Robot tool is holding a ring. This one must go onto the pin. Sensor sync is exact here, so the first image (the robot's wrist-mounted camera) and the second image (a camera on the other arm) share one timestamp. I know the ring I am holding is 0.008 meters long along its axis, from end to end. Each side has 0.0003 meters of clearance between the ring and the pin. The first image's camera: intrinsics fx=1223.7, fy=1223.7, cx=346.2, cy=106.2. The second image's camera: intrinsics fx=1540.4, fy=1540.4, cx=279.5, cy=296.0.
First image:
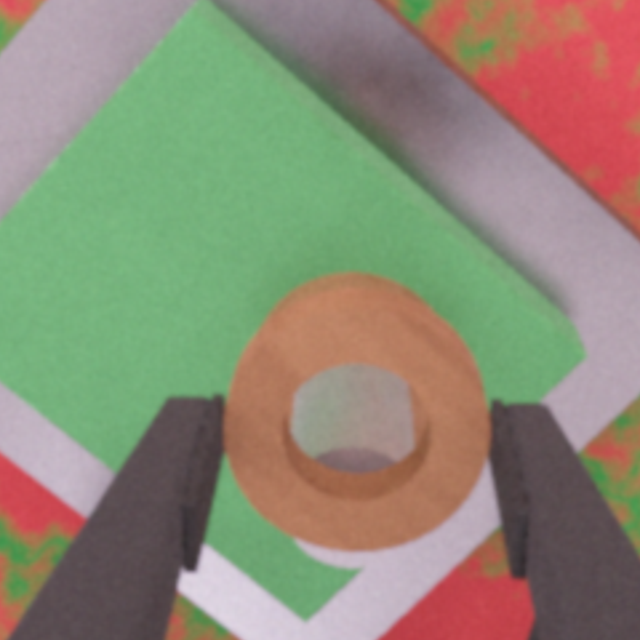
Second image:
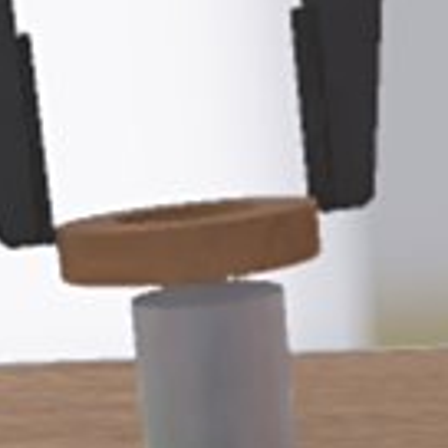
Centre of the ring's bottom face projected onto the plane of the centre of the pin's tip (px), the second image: [192, 274]
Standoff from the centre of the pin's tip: 1.3 mm
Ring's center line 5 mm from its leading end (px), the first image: [356, 422]
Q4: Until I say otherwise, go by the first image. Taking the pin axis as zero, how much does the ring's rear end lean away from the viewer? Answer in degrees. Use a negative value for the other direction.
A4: -2
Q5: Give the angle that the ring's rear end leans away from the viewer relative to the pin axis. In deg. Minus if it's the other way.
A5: -2
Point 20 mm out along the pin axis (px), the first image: [352, 583]
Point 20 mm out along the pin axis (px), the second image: [194, 157]
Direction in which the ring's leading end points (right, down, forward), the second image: [0.10, 0.98, 0.15]
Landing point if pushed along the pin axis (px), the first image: [357, 404]
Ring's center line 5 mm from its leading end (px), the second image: [188, 234]
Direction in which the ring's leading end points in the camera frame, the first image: [0.02, -0.22, 0.97]
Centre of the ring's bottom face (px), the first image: [357, 408]
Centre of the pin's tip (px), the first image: [352, 508]
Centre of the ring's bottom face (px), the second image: [191, 265]
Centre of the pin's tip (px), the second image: [206, 293]
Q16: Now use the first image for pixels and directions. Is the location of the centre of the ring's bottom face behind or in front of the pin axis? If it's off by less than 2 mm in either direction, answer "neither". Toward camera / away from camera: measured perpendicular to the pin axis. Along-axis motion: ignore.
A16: In front
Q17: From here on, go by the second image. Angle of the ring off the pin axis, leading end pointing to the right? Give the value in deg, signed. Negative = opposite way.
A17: 1
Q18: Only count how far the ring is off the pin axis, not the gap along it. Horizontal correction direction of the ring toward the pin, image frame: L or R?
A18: R
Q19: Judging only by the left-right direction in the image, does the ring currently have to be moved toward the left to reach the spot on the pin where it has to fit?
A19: No
